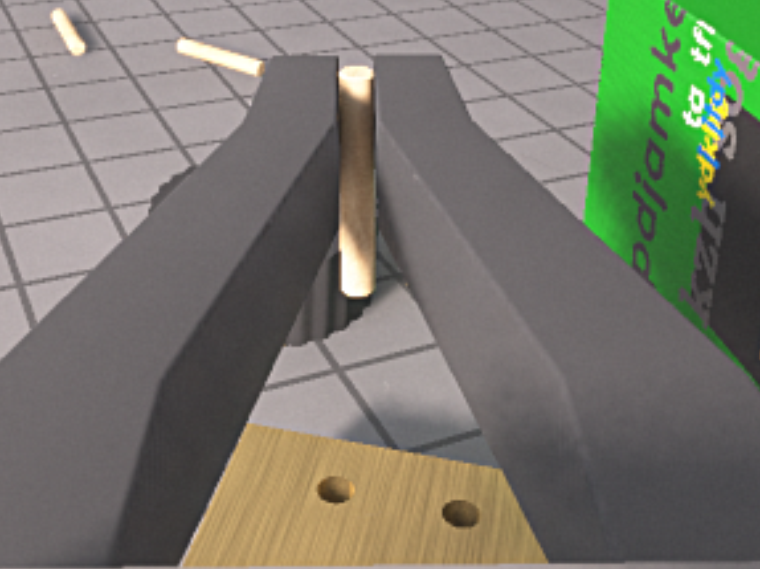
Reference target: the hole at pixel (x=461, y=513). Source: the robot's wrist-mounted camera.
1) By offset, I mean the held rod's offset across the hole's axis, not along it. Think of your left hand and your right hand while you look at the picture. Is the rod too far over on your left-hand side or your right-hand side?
It's too far over on the left-hand side.
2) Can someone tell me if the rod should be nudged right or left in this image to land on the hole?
It should be nudged right.
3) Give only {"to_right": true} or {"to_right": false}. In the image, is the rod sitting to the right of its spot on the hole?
{"to_right": false}
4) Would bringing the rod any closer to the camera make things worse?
No
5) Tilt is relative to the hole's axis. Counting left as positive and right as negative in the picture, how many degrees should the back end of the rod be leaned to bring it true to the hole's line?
-2.9°
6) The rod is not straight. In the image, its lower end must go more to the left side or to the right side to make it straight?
left
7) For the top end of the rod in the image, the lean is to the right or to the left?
left
